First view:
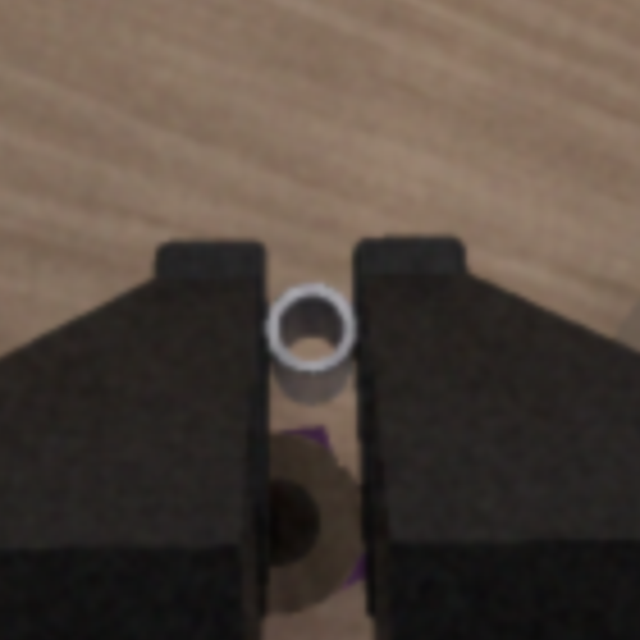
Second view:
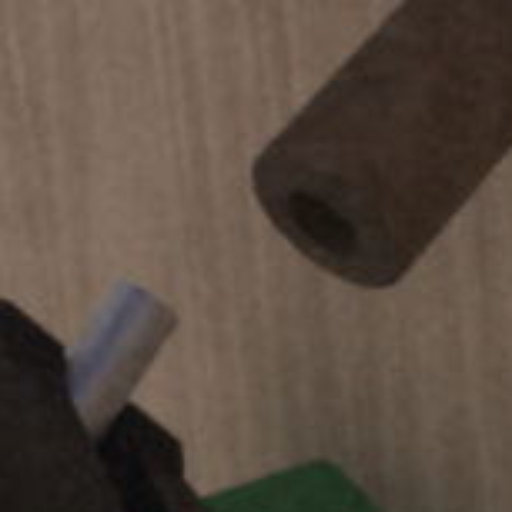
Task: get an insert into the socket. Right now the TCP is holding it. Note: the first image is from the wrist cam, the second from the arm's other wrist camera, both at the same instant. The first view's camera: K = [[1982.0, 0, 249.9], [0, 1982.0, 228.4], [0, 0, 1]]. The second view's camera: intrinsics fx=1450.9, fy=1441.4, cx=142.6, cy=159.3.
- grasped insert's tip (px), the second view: (147, 302)
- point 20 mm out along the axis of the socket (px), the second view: (157, 409)
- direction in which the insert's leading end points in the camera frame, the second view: [0.54, -0.78, 0.32]
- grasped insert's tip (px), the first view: (312, 366)
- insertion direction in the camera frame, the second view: [0.65, -0.66, 0.38]
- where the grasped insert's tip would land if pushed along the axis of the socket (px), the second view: (233, 209)
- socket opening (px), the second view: (322, 224)
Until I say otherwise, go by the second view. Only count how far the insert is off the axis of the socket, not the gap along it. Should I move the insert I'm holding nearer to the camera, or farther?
I should move it nearer.
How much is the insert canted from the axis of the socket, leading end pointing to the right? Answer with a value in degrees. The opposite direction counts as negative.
-8
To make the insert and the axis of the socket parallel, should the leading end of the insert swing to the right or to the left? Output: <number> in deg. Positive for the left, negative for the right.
-8
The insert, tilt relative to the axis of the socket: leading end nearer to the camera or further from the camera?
nearer
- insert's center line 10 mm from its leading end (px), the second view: (79, 403)
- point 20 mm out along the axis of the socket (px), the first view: (318, 511)
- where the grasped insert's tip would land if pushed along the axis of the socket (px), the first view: (290, 382)
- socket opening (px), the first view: (277, 522)
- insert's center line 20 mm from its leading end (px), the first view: (311, 332)
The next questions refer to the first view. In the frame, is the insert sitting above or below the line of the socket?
Above
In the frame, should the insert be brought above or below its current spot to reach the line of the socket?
Below
